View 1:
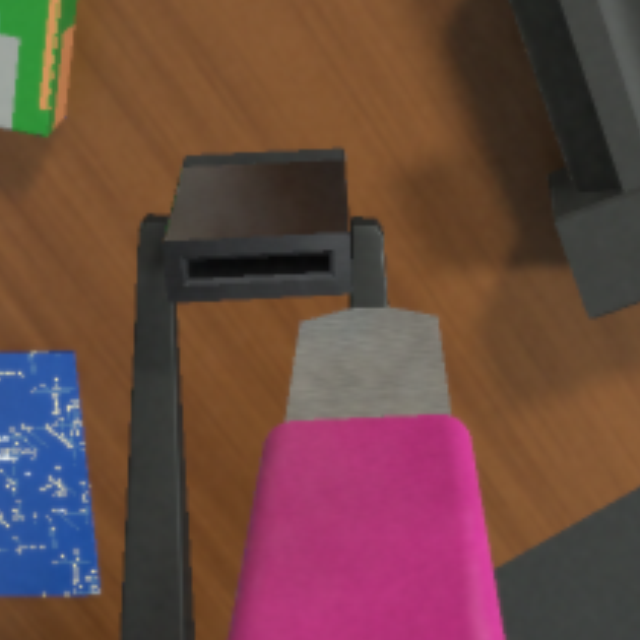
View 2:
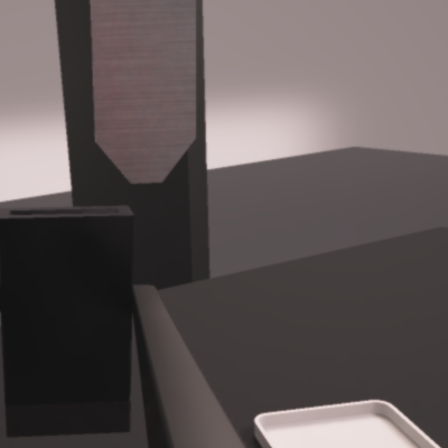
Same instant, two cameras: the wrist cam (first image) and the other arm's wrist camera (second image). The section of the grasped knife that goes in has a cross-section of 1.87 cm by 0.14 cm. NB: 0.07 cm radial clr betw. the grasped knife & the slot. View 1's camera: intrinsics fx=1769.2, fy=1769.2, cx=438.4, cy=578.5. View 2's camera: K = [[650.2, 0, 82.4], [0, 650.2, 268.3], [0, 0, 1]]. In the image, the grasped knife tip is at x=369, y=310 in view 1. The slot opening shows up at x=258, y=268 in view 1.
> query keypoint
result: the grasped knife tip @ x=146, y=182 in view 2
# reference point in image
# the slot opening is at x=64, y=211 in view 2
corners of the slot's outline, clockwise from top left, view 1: x=186, y=262, x=328, y=255, x=329, y=273, x=188, y=280
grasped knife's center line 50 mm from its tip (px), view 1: x=368, y=414
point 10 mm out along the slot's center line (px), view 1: x=256, y=290
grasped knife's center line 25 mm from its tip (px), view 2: x=143, y=43
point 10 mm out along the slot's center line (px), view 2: x=63, y=160
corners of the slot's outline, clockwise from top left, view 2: x=13, y=211, x=114, y=209, x=115, y=212, x=13, y=214
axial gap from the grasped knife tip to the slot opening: 6.3 mm
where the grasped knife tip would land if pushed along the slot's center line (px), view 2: x=145, y=215
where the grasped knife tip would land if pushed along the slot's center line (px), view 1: x=368, y=295
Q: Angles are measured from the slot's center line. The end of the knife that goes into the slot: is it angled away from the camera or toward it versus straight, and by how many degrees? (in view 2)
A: Toward the camera, 5°
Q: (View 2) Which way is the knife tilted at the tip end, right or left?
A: Right
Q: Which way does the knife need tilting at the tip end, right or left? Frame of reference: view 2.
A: Left
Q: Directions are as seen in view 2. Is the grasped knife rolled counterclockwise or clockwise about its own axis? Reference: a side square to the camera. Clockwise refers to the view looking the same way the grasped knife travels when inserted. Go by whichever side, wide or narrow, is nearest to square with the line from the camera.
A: counterclockwise
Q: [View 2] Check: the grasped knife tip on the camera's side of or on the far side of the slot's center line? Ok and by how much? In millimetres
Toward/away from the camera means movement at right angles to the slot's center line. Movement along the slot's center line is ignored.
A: camera's side, 3.4 mm
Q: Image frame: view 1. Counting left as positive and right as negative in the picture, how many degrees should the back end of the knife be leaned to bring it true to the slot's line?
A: -2°
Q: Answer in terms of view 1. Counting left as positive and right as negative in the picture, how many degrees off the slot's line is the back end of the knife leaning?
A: 2°
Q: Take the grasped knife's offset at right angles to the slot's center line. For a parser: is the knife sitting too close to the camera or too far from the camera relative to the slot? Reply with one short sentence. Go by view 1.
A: It is too far from the camera.
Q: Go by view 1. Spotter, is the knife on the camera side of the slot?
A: No
